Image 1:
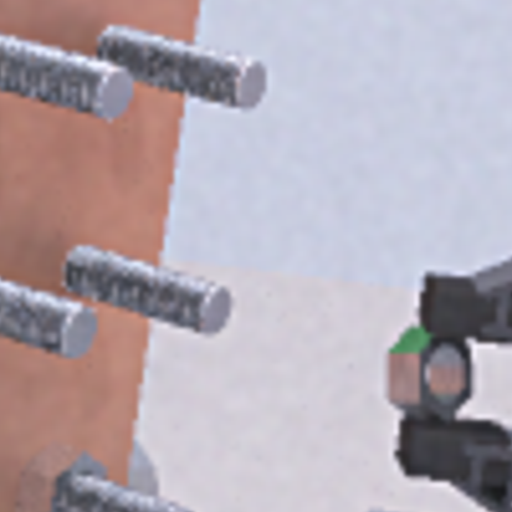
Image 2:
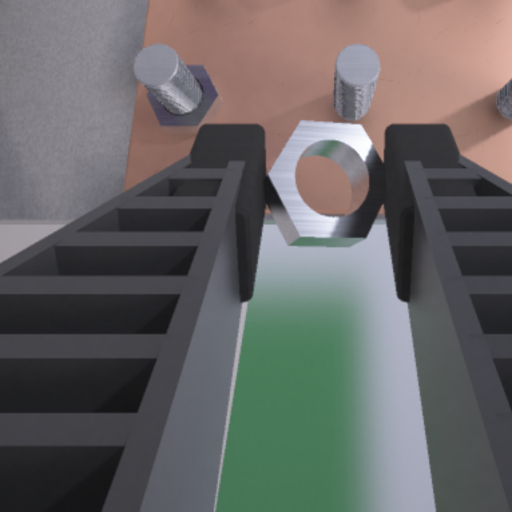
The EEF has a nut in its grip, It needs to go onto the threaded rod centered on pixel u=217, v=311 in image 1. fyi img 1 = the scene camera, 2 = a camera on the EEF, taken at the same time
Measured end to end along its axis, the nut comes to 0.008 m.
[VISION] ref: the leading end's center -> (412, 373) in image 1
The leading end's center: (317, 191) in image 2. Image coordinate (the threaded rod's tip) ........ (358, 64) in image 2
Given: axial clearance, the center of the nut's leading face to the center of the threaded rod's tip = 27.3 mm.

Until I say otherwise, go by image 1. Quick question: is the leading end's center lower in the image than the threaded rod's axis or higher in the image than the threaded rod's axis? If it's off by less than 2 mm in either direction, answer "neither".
neither
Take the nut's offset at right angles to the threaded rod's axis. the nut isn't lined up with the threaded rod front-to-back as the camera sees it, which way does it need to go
forward, toward the camera
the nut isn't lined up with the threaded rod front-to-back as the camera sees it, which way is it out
back, away from the camera
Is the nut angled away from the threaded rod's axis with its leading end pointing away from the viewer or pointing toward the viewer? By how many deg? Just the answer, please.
11° away
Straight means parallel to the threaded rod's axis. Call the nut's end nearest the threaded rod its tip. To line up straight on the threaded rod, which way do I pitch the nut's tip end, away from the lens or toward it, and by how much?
Toward the lens, 11°
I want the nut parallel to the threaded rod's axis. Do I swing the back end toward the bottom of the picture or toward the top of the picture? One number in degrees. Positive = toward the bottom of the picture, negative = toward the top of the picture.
13
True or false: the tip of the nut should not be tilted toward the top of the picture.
False
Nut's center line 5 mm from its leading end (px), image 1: (432, 373)
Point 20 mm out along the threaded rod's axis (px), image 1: (303, 337)
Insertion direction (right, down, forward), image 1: [-0.83, -0.17, 0.52]
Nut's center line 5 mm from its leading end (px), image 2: (326, 183)
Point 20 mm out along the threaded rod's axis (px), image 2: (363, 31)
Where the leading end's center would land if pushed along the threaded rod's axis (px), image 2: (319, 205)
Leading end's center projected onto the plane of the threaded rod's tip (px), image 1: (298, 338)
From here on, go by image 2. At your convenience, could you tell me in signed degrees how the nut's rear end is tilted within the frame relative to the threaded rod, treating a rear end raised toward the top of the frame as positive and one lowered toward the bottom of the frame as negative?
+7°
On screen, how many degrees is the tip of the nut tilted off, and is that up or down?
7°, down
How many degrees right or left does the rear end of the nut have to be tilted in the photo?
15° left.
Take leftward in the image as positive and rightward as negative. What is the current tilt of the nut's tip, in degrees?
15°
